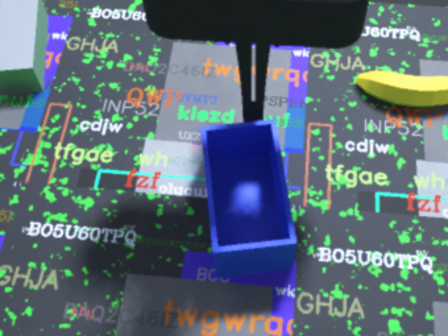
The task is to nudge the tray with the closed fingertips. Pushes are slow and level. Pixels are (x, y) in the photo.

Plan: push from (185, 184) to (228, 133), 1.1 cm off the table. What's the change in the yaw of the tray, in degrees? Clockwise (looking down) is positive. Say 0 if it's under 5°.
20
